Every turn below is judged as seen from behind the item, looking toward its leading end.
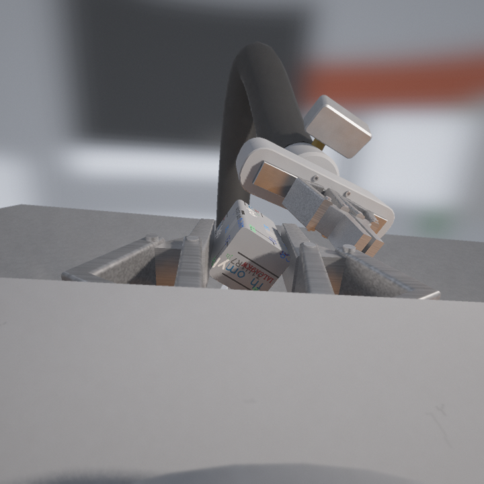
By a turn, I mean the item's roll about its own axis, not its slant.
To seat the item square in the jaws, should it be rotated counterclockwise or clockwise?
counterclockwise

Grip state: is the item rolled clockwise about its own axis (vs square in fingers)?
yes
